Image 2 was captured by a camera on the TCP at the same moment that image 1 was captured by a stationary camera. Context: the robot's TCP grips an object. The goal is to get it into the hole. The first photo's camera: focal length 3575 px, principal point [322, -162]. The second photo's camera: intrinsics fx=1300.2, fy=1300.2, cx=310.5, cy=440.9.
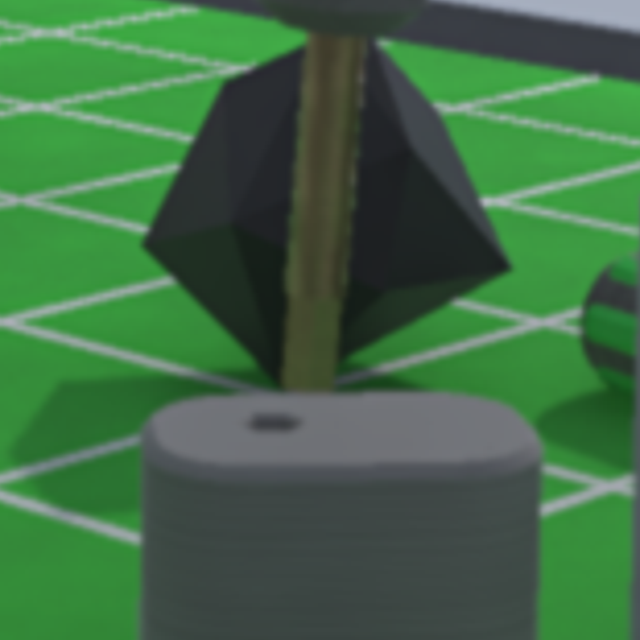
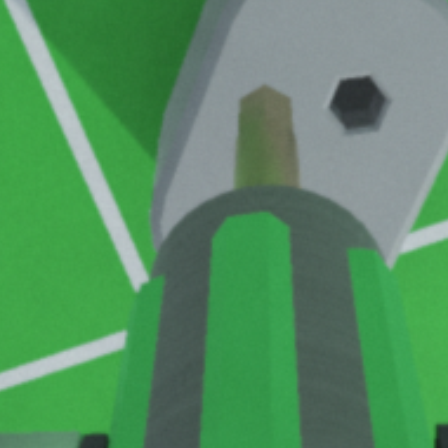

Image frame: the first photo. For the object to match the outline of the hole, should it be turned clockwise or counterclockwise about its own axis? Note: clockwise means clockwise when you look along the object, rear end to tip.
clockwise
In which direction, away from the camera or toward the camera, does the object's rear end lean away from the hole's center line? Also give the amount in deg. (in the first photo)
away, 1 degree
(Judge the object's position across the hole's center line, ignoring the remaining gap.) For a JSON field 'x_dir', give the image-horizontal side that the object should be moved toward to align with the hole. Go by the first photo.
left
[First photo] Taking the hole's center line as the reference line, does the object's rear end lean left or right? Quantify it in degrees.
right, 4 degrees
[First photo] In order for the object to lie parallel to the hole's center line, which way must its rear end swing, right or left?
left
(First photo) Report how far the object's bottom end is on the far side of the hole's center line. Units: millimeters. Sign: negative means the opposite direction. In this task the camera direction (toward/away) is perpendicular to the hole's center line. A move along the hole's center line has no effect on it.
-9.2
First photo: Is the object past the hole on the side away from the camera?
No
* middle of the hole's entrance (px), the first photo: [271, 421]
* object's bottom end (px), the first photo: [307, 388]
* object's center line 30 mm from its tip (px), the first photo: [331, 98]
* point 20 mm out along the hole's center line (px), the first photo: [273, 234]
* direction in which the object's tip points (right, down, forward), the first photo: [-0.08, 0.99, 0.11]
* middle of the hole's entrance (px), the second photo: [357, 104]
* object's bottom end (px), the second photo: [265, 112]
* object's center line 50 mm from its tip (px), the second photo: [271, 363]
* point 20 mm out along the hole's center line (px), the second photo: [377, 164]
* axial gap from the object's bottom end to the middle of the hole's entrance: 6.3 mm
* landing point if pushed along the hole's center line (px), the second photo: [263, 95]
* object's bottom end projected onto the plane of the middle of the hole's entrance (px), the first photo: [307, 448]
